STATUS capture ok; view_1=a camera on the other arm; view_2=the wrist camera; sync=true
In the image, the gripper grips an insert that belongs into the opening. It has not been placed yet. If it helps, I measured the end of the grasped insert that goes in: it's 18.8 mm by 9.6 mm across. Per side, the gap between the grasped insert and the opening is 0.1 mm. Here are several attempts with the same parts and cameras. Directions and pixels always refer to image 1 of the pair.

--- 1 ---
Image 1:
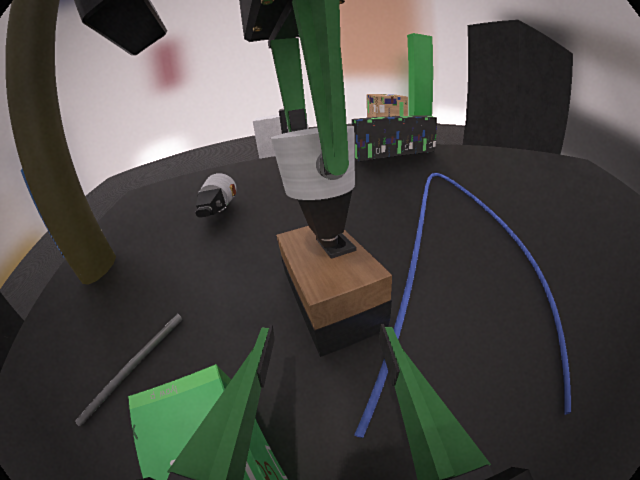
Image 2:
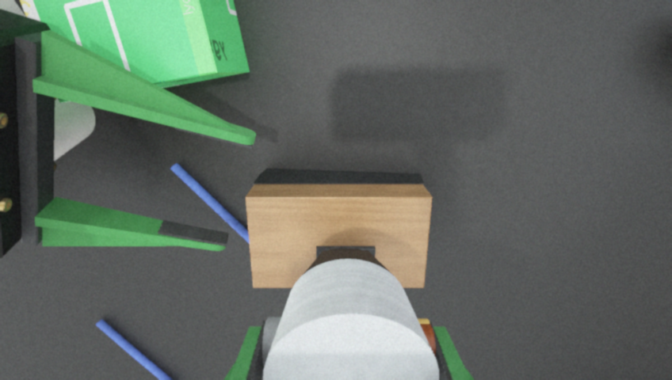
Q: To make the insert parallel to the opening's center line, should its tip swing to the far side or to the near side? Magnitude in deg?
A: 0°

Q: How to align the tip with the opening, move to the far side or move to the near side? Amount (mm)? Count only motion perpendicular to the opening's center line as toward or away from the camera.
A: far side, 2 mm

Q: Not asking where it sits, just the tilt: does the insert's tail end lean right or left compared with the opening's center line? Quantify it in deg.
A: 0°

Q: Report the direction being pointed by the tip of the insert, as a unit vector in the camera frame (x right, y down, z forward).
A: [0.13, 0.86, 0.50]

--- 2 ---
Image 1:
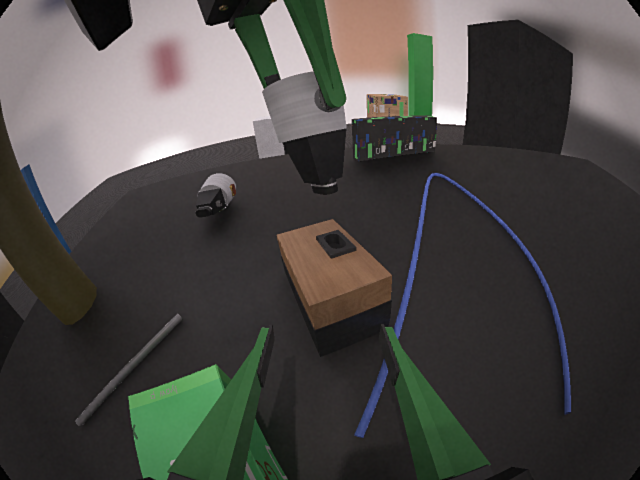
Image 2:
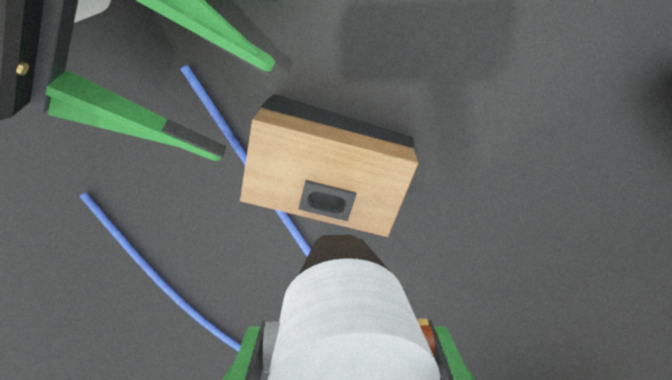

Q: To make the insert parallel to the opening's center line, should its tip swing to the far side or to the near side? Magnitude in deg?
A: far side, 5°

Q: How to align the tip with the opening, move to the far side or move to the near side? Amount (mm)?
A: near side, 6 mm

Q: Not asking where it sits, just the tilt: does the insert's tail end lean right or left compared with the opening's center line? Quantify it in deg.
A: left, 5°

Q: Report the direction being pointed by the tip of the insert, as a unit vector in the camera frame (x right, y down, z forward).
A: [0.22, 0.88, 0.42]

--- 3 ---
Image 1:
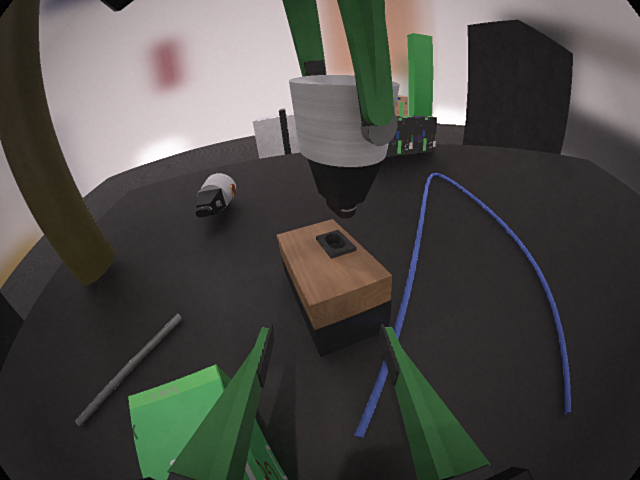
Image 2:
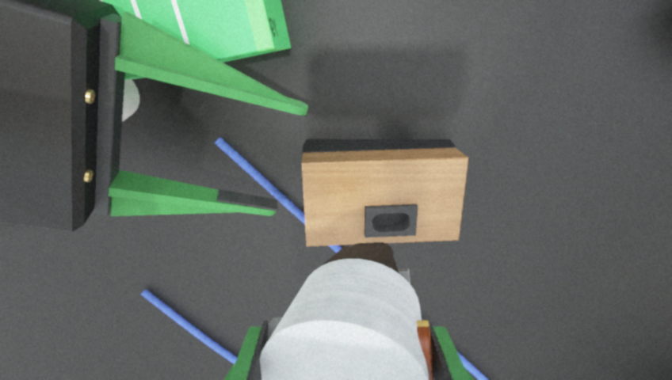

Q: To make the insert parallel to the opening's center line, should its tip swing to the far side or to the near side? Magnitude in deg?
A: near side, 14°

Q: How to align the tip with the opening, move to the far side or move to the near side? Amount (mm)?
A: far side, 12 mm

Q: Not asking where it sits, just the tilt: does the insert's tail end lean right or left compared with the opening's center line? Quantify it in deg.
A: right, 6°

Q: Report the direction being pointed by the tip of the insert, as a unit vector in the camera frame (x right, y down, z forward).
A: [0.02, 0.72, 0.69]
